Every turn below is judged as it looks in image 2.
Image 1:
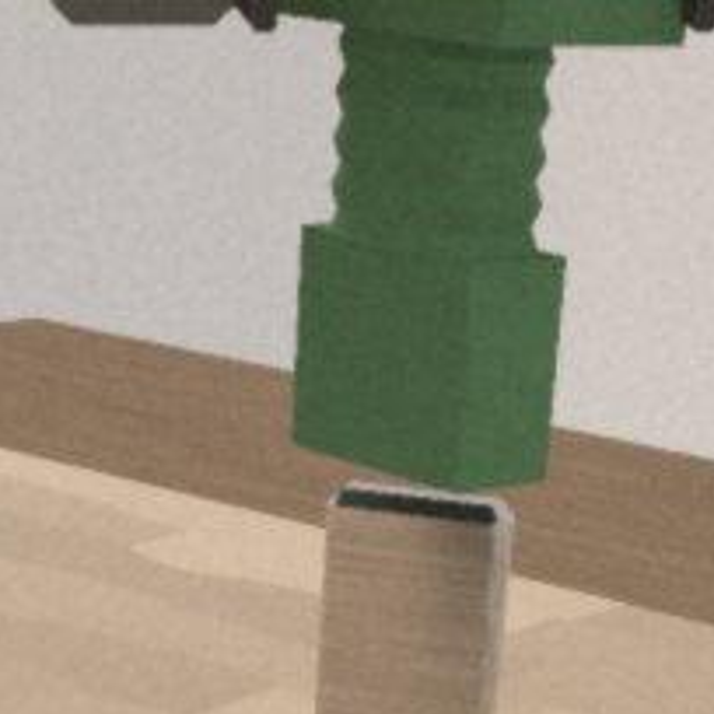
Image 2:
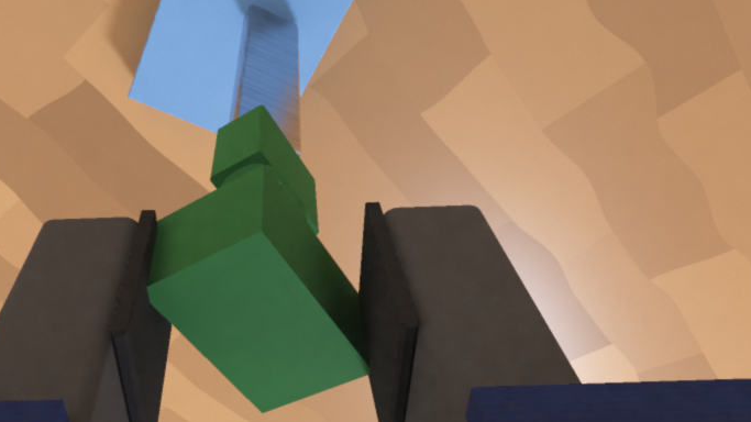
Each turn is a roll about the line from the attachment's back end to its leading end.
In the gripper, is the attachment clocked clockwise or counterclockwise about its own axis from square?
Counterclockwise
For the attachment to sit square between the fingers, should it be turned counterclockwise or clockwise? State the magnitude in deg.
31° clockwise
